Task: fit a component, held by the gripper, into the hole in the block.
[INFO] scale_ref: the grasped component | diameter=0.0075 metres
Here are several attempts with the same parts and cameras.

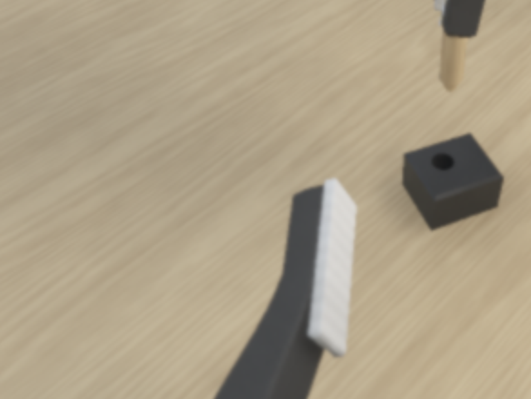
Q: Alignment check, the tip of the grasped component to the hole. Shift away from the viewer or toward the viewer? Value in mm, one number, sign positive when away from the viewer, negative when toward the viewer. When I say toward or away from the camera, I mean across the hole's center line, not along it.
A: -7
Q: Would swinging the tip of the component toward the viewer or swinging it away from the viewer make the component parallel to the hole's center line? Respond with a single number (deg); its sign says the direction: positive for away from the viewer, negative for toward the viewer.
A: 7

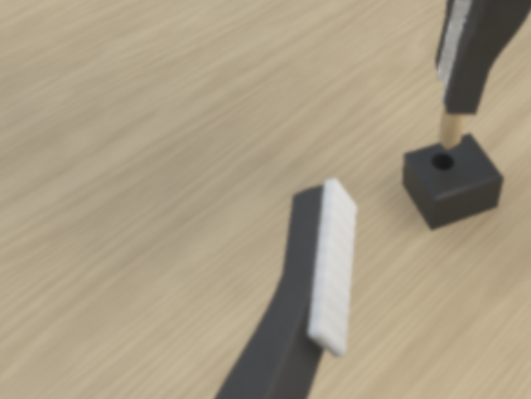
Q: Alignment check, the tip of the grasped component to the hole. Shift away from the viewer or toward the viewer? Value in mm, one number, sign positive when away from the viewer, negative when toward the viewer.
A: -3
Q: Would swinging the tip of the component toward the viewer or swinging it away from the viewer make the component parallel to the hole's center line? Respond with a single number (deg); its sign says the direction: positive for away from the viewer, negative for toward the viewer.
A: 0
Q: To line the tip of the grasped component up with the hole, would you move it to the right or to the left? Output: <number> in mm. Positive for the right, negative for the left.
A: -1

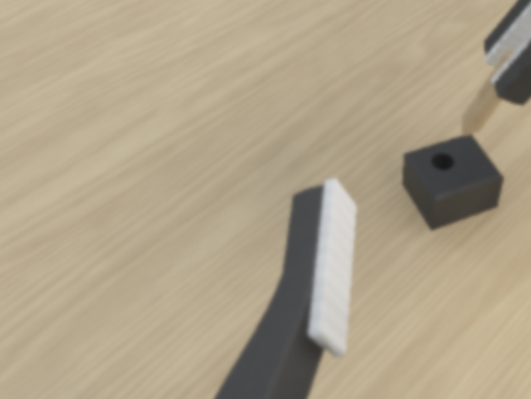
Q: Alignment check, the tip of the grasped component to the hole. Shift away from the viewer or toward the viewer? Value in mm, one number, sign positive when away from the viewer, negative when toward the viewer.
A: -2
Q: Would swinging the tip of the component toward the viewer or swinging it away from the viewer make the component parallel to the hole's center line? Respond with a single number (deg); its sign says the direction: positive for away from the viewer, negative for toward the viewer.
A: 5
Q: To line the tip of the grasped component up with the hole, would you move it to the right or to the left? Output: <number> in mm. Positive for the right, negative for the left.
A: -6

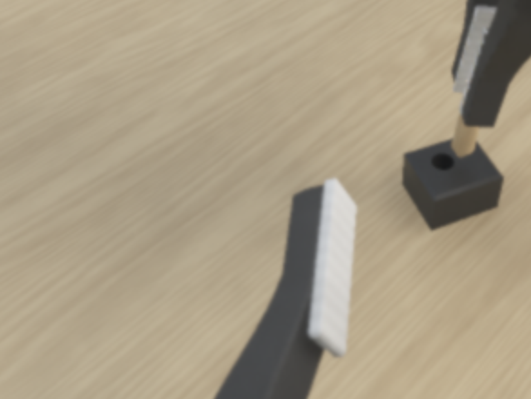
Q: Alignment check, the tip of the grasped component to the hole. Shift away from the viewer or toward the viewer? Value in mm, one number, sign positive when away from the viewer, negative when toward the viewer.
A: -1
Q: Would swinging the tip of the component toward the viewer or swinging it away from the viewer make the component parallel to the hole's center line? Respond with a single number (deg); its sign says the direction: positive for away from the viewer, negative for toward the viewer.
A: -3
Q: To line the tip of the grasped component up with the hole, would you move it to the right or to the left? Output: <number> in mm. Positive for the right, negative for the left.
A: -5

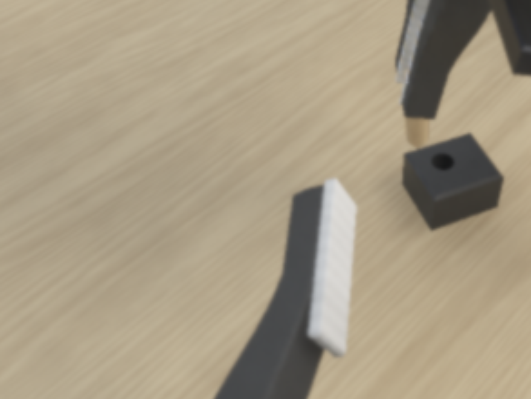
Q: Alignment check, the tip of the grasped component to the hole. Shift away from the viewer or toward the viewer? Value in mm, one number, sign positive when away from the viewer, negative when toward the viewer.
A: 2
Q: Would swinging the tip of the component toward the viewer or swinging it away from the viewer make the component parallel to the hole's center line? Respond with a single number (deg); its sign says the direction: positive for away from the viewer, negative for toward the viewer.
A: -5
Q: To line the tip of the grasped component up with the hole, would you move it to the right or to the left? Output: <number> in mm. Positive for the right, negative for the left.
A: 9

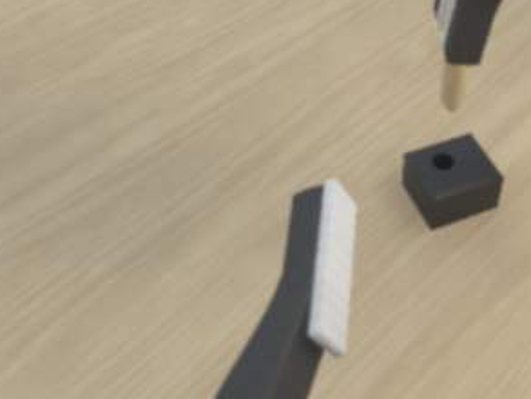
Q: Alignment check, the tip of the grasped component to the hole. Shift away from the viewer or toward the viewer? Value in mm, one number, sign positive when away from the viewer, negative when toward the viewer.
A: 5
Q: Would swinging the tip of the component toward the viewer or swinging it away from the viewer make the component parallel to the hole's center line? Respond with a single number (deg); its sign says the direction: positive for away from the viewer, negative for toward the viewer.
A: 3
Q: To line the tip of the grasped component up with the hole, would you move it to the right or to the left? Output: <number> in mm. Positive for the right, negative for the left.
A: -1

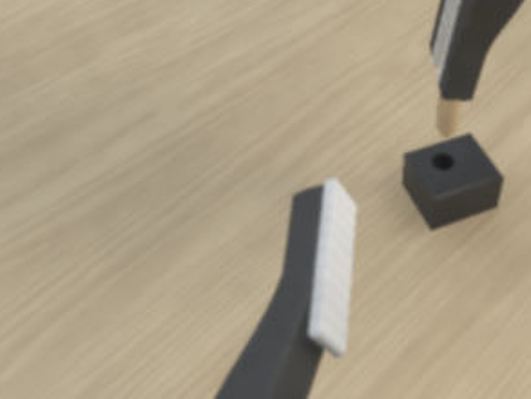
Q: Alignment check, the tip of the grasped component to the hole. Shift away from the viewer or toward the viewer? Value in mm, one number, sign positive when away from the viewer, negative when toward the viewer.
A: 0
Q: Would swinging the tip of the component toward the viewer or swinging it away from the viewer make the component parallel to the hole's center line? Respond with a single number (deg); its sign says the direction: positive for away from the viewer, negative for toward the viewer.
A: 0
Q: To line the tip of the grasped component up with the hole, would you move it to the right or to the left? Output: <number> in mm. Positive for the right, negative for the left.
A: 0

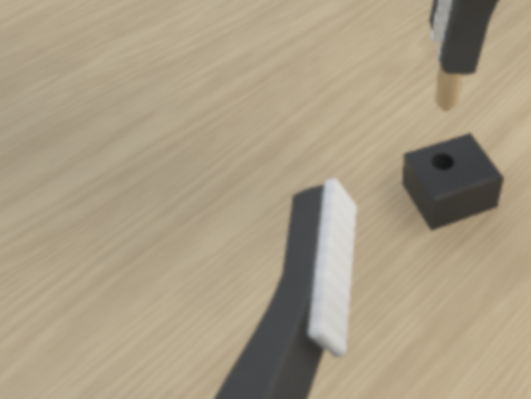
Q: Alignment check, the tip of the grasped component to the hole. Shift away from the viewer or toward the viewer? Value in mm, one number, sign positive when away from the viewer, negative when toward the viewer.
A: 0
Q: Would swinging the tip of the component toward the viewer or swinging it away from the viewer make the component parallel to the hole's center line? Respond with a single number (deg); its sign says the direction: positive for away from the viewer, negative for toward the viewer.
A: -5
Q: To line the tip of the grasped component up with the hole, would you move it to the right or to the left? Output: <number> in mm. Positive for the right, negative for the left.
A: 1
